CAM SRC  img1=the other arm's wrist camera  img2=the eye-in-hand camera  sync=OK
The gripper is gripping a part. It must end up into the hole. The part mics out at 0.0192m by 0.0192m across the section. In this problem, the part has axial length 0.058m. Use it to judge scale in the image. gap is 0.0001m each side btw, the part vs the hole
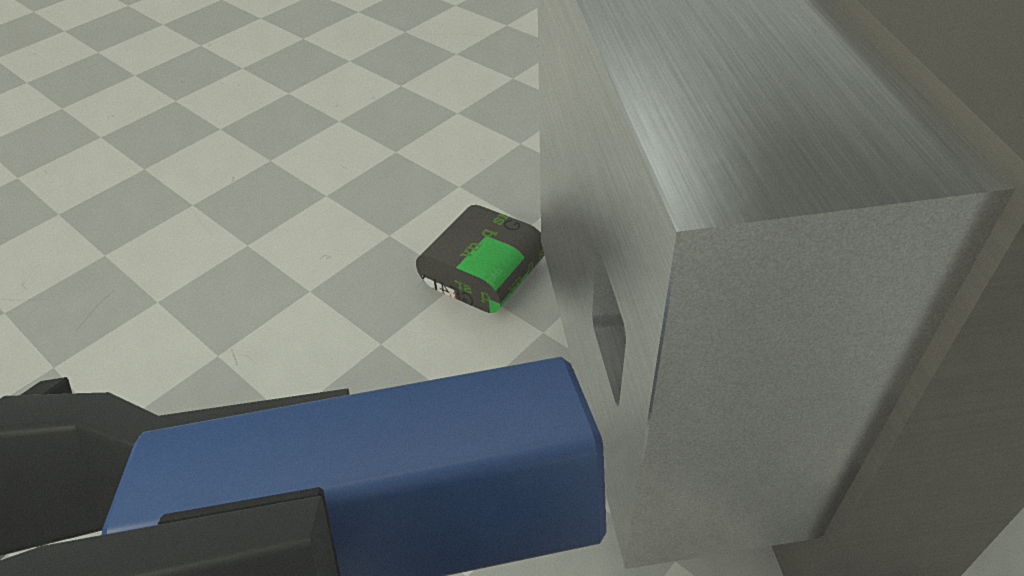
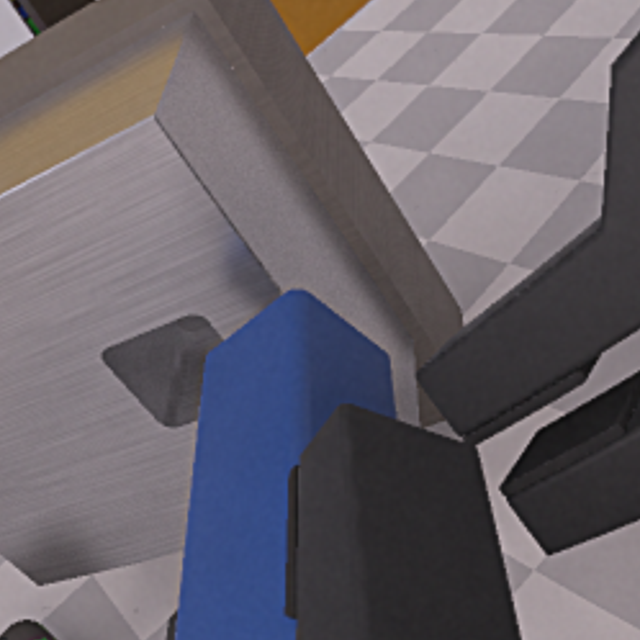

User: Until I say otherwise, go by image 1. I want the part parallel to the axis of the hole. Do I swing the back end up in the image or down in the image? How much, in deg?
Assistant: up, 2 degrees
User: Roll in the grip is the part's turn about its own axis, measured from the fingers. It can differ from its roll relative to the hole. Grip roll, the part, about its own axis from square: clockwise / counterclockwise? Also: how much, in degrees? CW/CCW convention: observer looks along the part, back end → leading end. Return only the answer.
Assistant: clockwise, 18 degrees
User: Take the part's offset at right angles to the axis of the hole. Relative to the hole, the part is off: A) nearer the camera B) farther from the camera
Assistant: A
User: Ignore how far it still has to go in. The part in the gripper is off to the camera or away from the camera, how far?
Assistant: To the camera, 14.2 mm.
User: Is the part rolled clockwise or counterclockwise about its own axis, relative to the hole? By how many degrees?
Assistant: counterclockwise, 15 degrees
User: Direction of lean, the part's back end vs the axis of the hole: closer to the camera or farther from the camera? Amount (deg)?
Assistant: closer, 2 degrees
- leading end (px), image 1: (587, 445)
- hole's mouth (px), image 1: (607, 326)
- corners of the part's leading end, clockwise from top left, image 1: (569, 359), (603, 440), (606, 537), (575, 450)
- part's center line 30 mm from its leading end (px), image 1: (365, 489)
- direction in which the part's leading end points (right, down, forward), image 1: [0.98, -0.17, 0.11]
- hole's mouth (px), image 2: (182, 374)
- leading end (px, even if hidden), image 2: (297, 356)
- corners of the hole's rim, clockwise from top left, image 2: (95, 352), (199, 310), (269, 394), (166, 431)
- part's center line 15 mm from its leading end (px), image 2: (297, 434)
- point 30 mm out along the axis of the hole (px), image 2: (151, 530)
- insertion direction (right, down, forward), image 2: [0.03, -0.46, 0.89]
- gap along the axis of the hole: 0.0079 m
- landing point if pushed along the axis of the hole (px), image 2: (300, 318)
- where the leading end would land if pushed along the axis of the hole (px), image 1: (644, 437)
